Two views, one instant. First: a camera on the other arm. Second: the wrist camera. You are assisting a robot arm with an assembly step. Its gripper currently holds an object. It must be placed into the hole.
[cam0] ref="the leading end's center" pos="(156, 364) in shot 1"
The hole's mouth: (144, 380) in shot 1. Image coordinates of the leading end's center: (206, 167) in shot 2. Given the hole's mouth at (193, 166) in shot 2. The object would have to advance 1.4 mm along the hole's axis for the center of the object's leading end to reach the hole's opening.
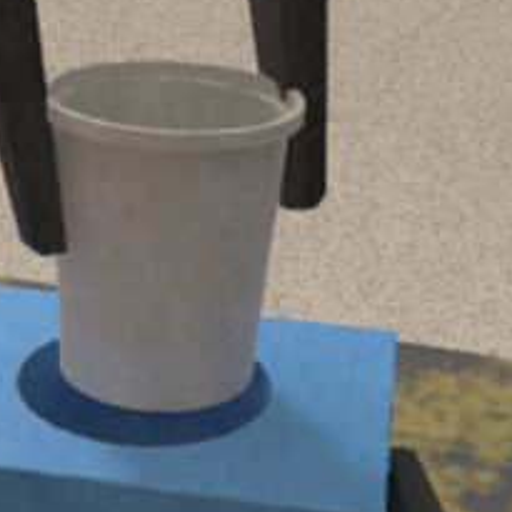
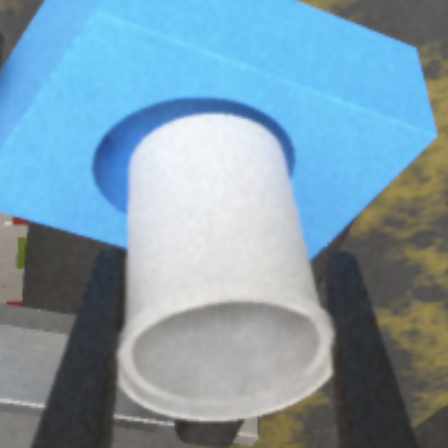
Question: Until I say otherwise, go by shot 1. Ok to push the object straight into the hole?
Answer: Yes. It's lined up and straight, so push it straight in.
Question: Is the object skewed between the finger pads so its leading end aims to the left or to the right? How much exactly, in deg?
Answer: left, 6°
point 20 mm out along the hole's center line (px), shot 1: (149, 236)
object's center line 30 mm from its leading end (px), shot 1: (169, 143)
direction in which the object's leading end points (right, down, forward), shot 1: [-0.05, 0.92, 0.38]
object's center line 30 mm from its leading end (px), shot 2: (223, 325)
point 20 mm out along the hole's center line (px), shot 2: (201, 268)
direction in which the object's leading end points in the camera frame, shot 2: [-0.07, -0.72, 0.69]
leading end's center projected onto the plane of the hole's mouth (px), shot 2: (206, 161)
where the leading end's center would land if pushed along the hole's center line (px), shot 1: (155, 374)
